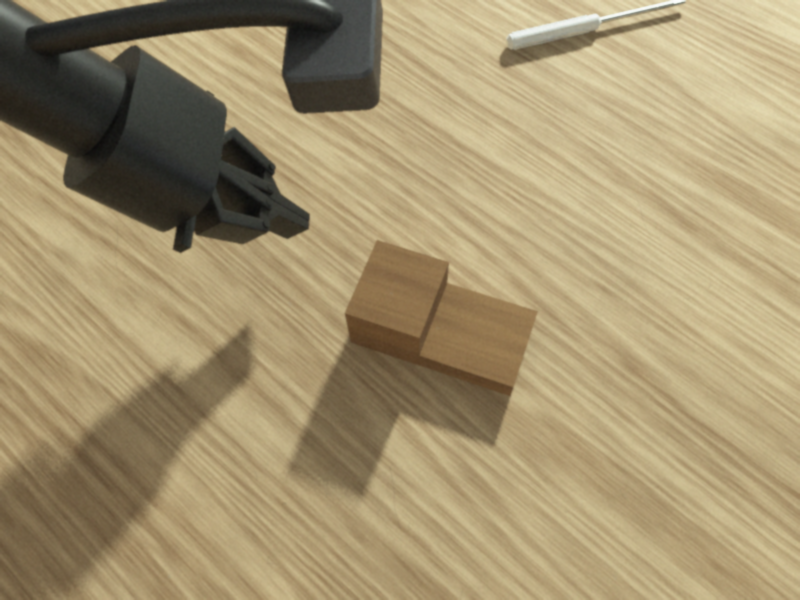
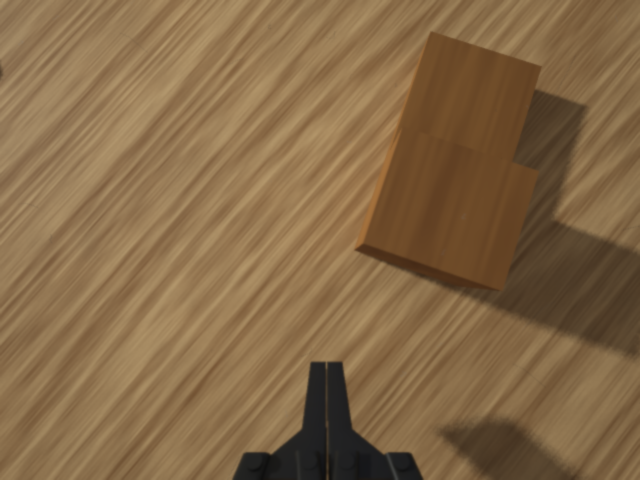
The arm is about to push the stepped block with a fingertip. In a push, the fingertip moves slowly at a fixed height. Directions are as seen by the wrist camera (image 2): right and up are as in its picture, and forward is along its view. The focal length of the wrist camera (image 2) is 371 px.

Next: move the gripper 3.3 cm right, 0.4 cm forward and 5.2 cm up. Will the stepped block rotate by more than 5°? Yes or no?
No

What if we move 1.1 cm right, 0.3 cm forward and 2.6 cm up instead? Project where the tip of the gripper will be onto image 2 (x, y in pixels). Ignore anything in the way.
[356, 307]
